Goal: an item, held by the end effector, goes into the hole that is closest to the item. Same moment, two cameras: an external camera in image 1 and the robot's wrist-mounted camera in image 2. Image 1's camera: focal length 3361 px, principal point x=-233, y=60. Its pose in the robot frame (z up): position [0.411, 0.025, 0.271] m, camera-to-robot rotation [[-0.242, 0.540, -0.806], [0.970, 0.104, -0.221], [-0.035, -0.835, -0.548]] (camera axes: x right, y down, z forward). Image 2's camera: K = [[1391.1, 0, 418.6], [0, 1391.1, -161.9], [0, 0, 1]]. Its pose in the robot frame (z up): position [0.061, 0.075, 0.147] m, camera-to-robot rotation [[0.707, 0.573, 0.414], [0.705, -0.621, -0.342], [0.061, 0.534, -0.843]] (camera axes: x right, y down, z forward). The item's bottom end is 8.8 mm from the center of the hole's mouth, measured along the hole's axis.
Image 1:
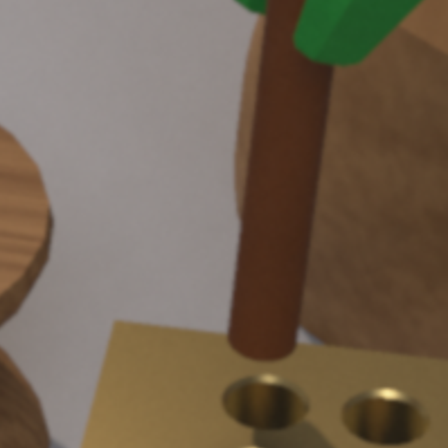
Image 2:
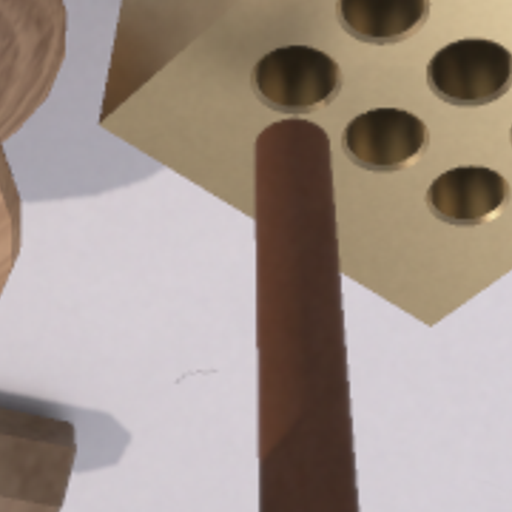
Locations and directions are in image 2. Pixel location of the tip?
x=292, y=147

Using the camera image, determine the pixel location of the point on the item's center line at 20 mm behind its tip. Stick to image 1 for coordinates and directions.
x=280, y=190

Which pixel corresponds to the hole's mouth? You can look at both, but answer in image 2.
x=296, y=80

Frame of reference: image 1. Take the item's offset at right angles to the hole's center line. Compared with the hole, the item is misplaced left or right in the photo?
Left

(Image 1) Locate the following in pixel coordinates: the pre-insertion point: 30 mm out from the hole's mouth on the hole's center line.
x=279, y=176

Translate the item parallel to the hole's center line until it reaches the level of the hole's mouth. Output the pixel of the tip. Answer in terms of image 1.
x=258, y=403

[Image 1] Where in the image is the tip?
x=261, y=339

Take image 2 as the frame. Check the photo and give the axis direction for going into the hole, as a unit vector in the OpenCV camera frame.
[-0.06, -0.53, 0.84]

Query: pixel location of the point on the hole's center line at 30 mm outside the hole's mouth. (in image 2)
x=292, y=321

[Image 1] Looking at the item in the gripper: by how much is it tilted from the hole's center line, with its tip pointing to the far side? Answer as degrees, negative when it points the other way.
1

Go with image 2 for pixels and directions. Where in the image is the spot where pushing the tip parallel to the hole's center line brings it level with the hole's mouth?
x=293, y=86

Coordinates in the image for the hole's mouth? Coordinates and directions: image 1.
x=265, y=402

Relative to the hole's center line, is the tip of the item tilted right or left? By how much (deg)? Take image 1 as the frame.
Left, 3°

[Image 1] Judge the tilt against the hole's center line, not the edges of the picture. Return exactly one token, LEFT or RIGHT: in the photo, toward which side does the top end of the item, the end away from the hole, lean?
RIGHT

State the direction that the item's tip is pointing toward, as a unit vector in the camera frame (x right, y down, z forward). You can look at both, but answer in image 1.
[-0.01, 0.82, 0.57]
